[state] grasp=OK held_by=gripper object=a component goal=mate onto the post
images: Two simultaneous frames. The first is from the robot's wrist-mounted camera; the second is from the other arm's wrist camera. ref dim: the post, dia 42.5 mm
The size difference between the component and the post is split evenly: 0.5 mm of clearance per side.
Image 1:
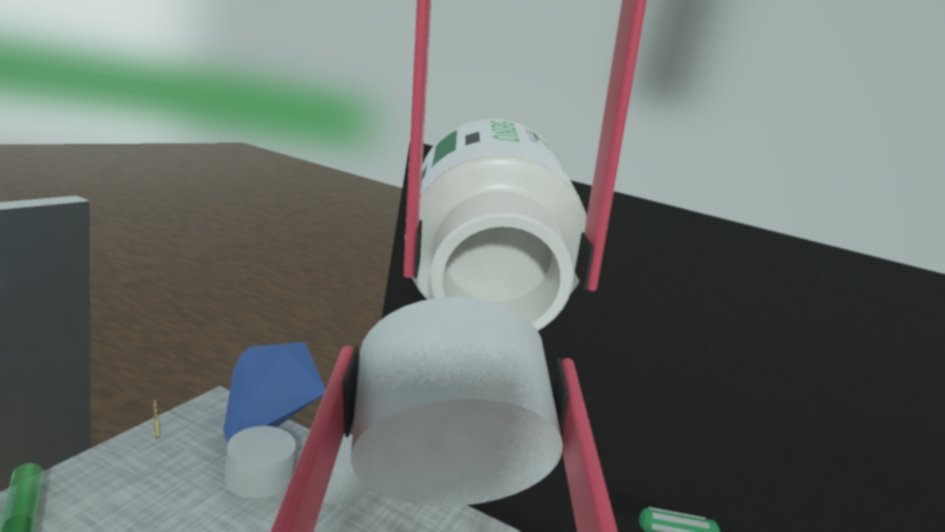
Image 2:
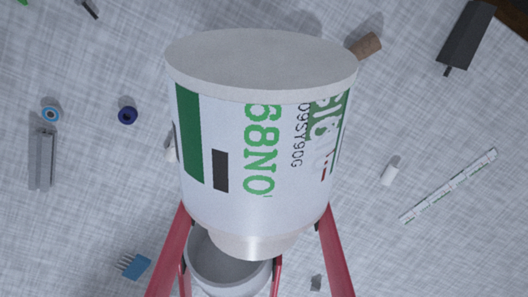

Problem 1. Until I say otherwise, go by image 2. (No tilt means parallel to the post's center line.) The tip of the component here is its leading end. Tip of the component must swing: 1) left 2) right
2
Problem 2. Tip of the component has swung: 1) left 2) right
1
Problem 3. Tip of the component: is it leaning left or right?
Left.
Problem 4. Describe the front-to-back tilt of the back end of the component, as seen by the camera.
Leaning away from the camera
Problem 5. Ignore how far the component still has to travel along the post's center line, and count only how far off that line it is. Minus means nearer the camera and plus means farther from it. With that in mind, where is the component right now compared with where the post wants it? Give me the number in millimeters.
+11 mm
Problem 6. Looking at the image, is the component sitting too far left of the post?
Yes
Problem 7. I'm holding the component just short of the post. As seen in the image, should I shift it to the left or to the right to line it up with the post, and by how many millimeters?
To the right, 13 mm
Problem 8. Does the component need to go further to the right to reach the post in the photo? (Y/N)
Y
